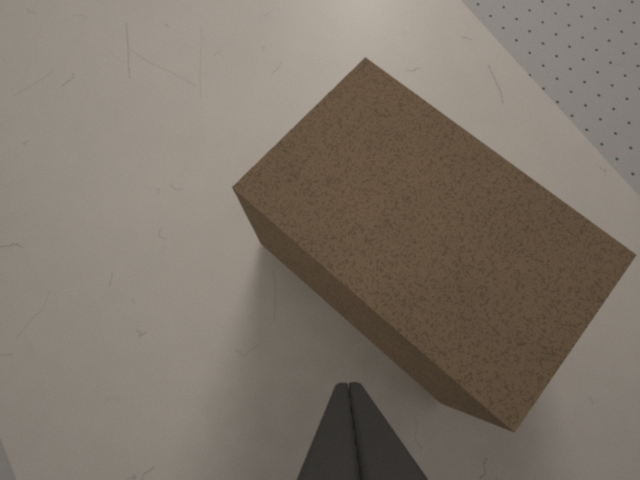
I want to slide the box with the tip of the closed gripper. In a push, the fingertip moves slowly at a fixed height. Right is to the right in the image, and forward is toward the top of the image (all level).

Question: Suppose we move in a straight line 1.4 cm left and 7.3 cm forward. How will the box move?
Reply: It slides, and turns clockwise by about 20° (seen from above).

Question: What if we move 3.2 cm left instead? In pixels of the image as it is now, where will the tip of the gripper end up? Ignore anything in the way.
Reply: [252, 386]

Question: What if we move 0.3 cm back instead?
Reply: [348, 396]
